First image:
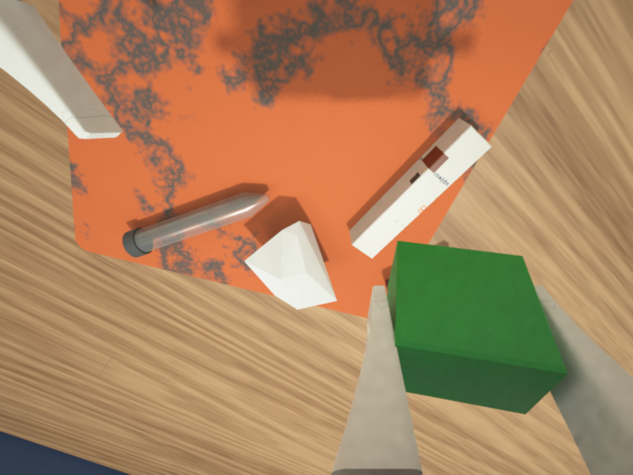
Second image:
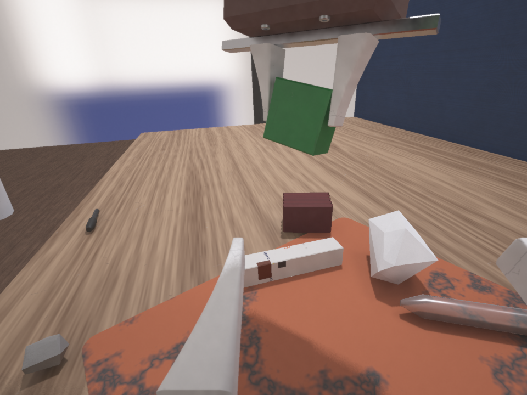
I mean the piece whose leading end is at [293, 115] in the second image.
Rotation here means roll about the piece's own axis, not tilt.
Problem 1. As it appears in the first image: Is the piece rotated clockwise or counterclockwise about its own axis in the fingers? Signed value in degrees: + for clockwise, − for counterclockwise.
11
